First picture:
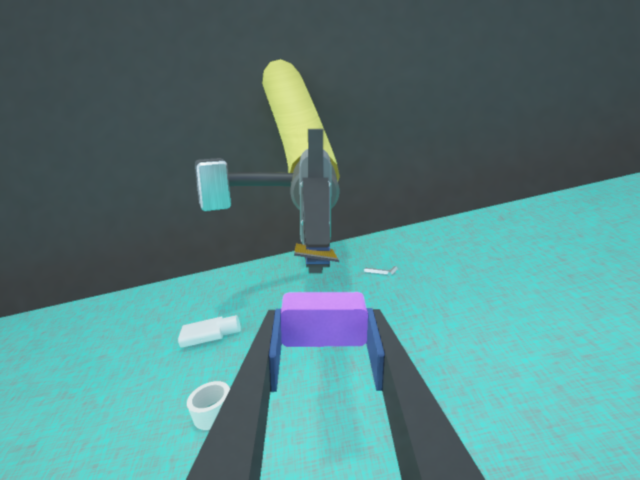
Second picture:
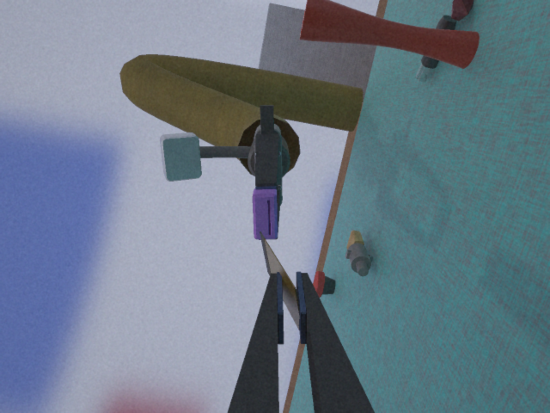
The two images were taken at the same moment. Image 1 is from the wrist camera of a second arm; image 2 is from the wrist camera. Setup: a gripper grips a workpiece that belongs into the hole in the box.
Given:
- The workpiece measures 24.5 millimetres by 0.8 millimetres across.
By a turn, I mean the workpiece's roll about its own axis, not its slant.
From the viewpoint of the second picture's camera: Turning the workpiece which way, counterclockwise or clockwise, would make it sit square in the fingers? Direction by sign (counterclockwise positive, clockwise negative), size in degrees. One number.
-9

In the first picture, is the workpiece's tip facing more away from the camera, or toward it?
Toward
